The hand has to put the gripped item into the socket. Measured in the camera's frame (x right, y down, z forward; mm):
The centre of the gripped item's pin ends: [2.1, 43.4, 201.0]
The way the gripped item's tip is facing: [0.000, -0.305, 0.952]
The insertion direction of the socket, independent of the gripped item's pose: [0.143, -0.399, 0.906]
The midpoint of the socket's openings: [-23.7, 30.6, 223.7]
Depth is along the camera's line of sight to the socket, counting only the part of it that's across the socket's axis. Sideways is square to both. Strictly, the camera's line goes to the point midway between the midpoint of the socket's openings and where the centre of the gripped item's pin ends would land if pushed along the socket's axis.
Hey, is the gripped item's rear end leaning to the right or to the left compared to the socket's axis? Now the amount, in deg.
6° right
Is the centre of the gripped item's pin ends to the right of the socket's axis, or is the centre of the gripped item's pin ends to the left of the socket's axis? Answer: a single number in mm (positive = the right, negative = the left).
28.8
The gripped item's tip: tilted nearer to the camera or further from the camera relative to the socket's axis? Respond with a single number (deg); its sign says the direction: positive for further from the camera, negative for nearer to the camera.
8
